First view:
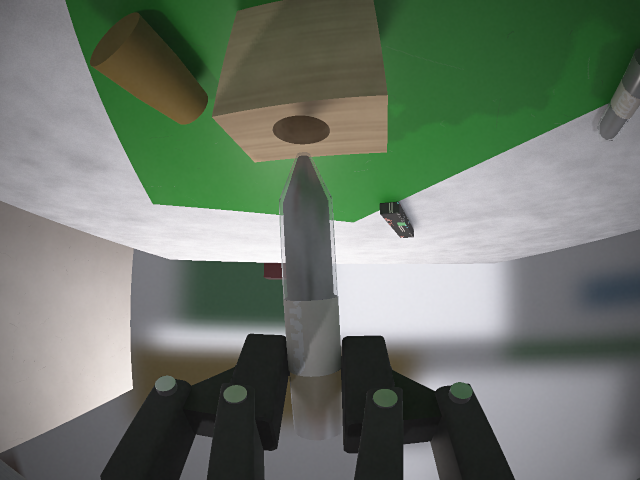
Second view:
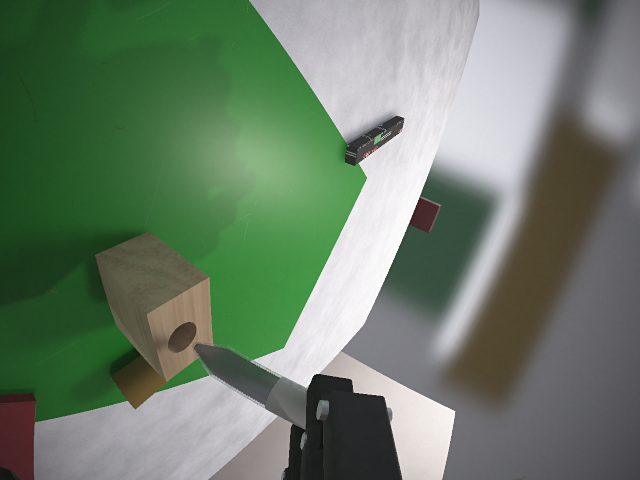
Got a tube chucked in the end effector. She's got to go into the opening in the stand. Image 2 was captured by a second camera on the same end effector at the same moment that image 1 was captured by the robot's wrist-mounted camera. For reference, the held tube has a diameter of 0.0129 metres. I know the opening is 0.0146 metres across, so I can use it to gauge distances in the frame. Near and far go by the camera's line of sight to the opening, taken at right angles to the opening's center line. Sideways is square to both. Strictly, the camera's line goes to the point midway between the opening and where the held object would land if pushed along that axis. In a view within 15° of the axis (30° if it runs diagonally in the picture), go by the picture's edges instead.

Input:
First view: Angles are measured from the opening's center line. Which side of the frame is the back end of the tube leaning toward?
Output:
Right
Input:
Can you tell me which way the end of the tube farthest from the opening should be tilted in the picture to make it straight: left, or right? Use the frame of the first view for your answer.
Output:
Left
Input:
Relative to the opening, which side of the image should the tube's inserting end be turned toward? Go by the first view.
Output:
Right
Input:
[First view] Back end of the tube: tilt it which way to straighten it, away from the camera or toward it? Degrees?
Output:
Toward the camera, 6°
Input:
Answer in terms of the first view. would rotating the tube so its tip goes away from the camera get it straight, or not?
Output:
yes
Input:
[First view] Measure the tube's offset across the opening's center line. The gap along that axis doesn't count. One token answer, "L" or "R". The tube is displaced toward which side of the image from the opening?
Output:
R
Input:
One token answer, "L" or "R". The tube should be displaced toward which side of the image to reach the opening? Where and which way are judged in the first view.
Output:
L
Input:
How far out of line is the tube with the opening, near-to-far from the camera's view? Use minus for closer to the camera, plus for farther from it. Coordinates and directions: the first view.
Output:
+1 mm
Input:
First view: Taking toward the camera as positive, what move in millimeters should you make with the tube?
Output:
1 mm
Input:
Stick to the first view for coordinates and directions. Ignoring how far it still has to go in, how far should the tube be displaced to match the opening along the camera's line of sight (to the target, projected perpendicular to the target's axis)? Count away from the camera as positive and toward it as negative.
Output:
-1 mm
